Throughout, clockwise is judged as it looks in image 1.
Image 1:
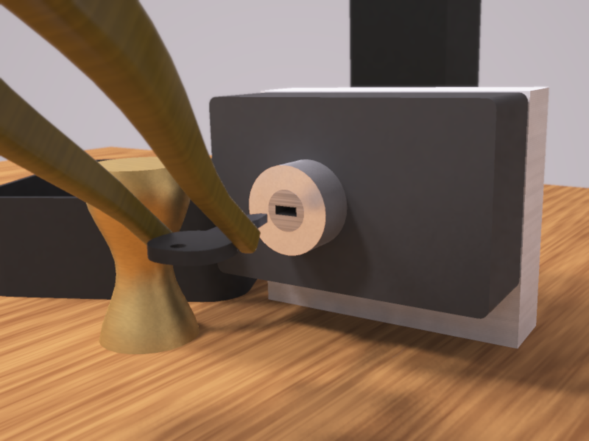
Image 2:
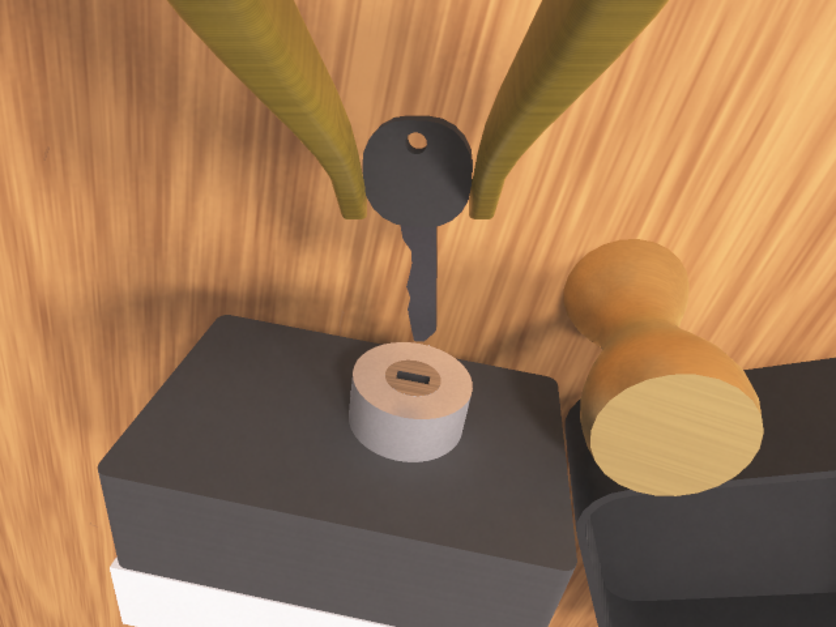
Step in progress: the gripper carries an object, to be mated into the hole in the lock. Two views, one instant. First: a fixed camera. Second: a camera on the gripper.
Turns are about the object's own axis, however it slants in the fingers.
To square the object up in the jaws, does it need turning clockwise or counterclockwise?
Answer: Counterclockwise
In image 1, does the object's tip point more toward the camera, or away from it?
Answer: Away
